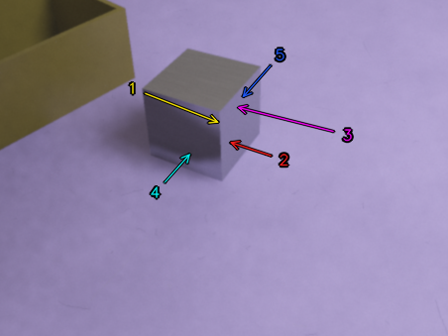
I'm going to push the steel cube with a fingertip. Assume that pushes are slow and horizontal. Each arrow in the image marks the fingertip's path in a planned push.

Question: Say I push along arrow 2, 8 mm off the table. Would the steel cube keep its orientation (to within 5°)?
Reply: Yes.
